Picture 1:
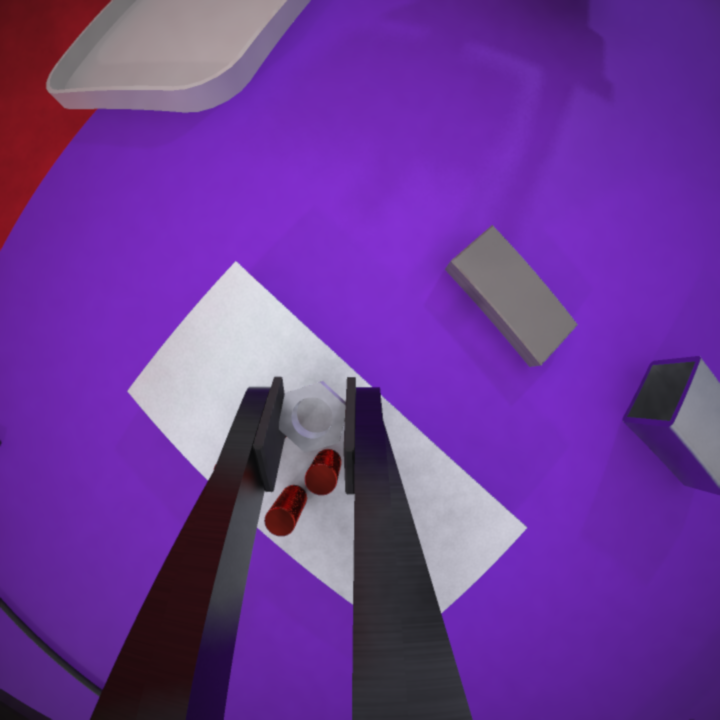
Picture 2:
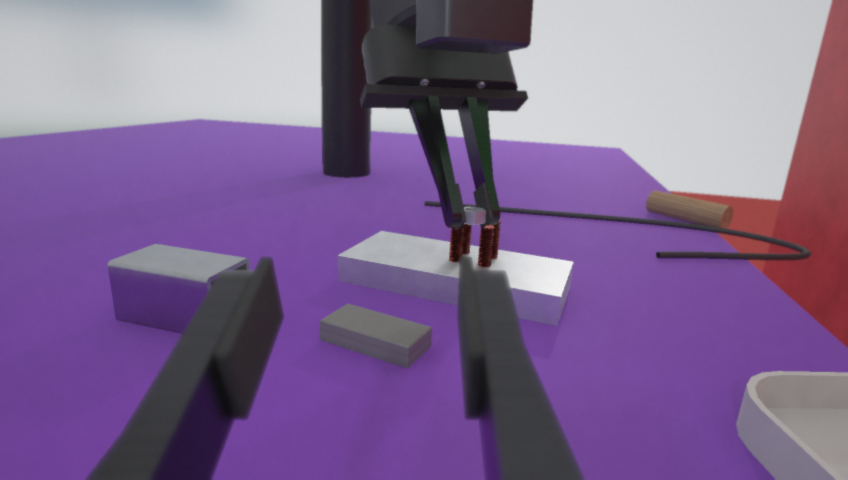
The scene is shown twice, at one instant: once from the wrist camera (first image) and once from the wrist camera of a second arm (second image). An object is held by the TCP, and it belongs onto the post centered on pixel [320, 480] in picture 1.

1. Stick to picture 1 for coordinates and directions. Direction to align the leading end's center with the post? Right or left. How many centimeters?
0.0 cm
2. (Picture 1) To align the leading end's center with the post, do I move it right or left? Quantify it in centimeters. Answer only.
0.0 cm
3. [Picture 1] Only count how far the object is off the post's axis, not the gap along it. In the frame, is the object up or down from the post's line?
It's up from the line in the frame.
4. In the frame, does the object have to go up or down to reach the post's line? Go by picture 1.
It has to go down in the frame.
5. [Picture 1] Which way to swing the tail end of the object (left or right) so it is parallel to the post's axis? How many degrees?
0 deg
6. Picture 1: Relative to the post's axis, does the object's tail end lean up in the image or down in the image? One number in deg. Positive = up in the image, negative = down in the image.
-3
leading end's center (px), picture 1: (315, 413)
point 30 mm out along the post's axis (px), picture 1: (302, 525)
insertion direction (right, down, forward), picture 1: [0.00, 0.07, 1.00]
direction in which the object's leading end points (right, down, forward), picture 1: [0.00, 0.02, 1.00]
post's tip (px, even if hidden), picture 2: (457, 222)
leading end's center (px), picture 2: (471, 221)
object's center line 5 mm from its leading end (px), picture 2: (472, 212)
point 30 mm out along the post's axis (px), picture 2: (461, 169)
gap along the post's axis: 0.4 cm
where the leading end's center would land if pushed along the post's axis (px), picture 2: (471, 230)
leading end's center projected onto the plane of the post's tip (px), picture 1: (318, 412)
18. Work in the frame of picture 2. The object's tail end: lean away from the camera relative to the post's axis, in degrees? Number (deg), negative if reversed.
3
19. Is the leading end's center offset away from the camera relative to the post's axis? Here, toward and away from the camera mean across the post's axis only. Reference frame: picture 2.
no
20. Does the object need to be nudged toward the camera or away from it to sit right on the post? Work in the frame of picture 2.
Away from it
